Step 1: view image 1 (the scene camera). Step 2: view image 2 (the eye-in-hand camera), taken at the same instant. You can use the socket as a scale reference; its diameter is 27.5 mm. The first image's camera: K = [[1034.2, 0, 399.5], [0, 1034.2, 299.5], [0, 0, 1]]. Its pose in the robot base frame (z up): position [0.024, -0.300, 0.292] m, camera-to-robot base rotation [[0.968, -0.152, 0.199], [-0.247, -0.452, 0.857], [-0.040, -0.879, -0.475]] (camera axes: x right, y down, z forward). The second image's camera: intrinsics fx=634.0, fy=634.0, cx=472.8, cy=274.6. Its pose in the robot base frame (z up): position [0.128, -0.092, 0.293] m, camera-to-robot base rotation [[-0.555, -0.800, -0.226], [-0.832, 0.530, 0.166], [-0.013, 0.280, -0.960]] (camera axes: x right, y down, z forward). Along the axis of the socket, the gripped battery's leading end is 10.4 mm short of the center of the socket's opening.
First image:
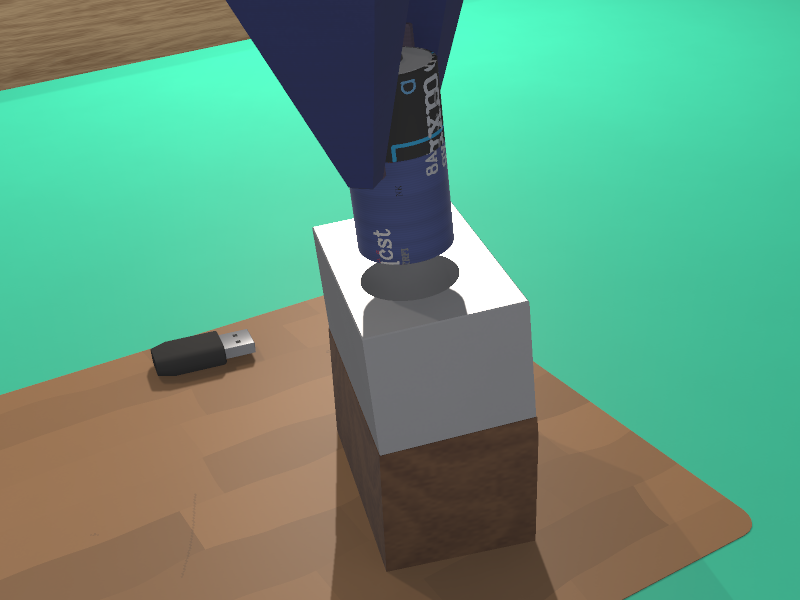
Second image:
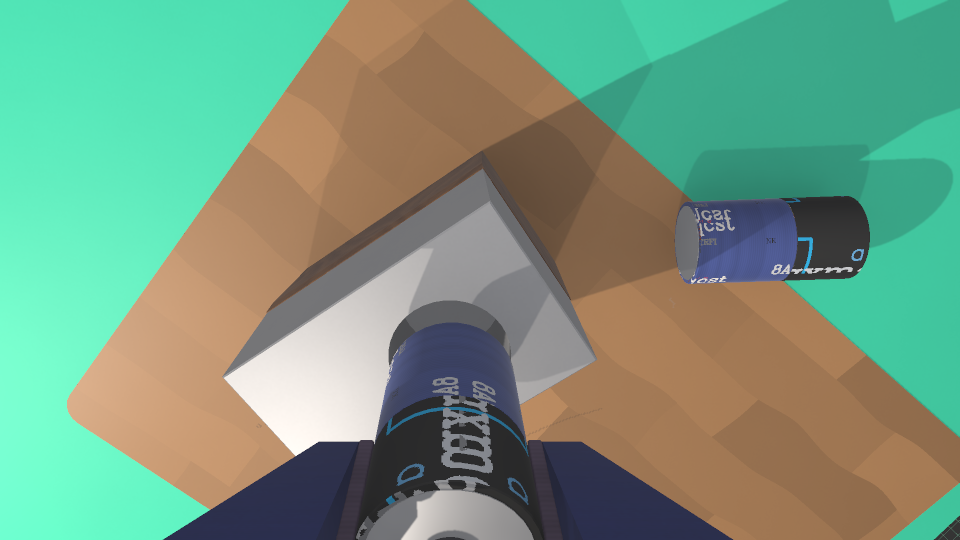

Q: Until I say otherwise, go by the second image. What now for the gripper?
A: It's lined up and straight, so guide it straight in.
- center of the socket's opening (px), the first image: (409, 276)
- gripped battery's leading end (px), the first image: (406, 243)
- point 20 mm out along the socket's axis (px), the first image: (401, 209)
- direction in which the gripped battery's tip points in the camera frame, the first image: [0.11, 0.87, 0.49]
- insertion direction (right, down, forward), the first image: [0.11, 0.87, 0.49]
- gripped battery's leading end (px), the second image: (451, 379)
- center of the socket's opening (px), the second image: (449, 357)
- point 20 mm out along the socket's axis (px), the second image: (449, 404)
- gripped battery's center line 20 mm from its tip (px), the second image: (451, 434)
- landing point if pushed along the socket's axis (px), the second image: (451, 356)
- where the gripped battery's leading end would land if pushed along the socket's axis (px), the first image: (410, 276)
